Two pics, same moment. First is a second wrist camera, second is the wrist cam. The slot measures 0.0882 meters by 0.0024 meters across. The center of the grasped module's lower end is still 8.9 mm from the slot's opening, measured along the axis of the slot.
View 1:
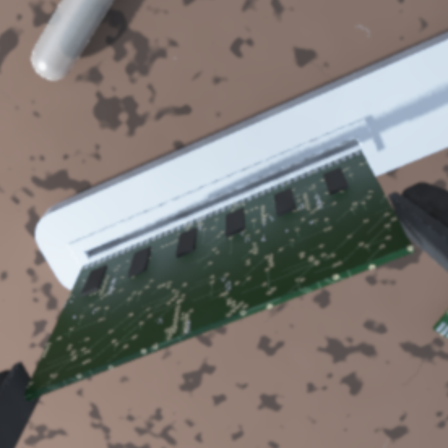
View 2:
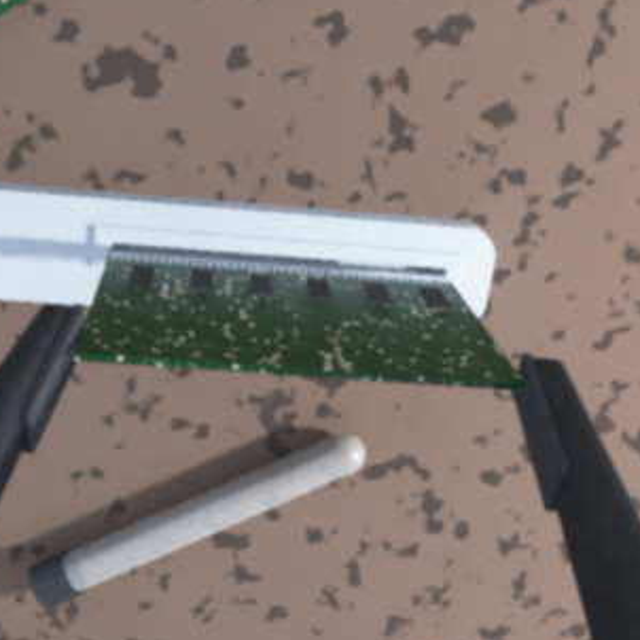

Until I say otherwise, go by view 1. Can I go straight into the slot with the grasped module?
Yes. It's lined up and straight, so guide it straight in.
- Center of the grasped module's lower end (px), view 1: (217, 211)
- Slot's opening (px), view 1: (217, 200)
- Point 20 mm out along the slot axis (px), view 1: (215, 226)
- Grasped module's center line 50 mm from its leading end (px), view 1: (210, 294)
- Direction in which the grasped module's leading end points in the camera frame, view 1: [0.04, -0.38, 0.93]
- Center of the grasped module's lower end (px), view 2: (282, 270)
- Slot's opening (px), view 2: (280, 260)
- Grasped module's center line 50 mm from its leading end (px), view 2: (298, 344)
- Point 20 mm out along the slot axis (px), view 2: (286, 285)
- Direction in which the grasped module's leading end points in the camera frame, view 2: [-0.06, -0.41, 0.91]
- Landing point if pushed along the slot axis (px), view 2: (280, 260)
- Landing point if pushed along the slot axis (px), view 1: (218, 200)
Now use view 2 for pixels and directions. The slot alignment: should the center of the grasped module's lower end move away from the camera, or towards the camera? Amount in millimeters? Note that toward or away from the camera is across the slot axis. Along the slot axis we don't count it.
Away, 0.1 mm
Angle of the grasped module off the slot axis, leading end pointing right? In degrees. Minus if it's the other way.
0
